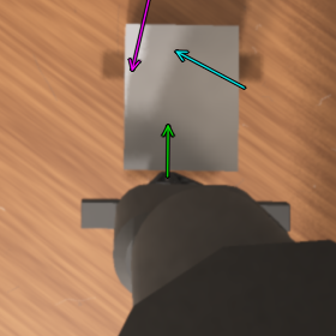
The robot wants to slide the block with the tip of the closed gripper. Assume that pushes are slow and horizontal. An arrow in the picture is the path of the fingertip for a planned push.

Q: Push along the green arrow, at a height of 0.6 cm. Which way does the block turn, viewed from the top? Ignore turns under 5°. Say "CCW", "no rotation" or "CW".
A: no rotation
